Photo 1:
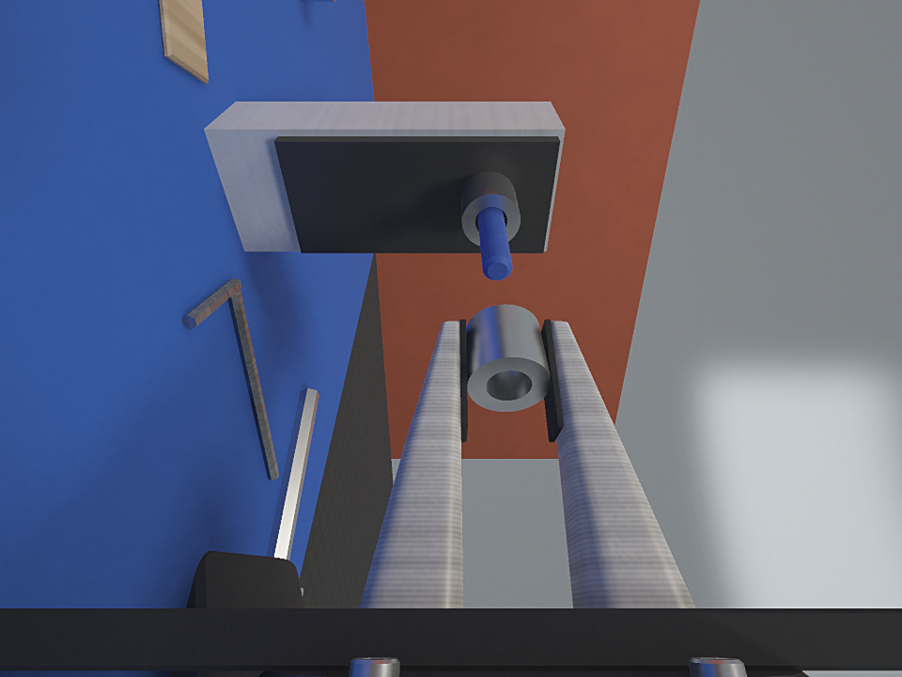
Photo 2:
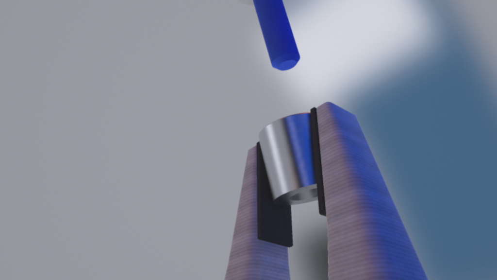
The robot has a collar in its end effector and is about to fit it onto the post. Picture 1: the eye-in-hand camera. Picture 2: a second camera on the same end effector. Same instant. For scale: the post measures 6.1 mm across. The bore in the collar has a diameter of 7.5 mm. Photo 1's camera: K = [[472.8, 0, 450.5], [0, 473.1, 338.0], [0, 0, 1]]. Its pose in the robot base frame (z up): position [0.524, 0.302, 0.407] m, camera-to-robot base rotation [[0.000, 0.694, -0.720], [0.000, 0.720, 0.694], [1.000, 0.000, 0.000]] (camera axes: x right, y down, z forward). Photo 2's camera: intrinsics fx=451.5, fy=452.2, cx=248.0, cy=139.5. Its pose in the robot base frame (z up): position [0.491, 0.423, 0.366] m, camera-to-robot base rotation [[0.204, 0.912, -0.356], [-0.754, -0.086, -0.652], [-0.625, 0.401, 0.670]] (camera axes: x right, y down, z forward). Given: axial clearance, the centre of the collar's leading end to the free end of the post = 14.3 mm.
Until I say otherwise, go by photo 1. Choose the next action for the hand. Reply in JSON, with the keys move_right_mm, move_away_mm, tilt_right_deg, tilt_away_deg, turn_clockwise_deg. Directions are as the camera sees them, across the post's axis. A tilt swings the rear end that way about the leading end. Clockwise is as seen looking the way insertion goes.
{"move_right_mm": 0.6, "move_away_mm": -3.7, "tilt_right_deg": 0, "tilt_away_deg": -2, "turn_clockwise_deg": 0}
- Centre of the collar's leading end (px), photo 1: (502, 332)
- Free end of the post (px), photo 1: (497, 271)
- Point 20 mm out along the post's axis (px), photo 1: (506, 337)
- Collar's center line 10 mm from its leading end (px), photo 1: (507, 372)
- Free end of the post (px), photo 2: (287, 65)
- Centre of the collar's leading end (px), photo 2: (293, 127)
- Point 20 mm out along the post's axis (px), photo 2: (314, 156)
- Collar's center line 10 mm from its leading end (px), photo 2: (306, 178)
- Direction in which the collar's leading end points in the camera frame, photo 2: [-0.20, -0.92, 0.35]
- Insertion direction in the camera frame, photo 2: [-0.23, -0.91, 0.33]
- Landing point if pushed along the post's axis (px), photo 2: (274, 62)
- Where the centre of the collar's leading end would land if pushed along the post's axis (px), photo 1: (496, 286)
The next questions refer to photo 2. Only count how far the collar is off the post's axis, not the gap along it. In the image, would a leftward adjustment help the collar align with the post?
No
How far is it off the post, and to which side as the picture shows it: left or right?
2.3 mm to the left
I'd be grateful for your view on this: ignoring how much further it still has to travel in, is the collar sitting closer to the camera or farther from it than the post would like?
closer
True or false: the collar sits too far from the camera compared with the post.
False
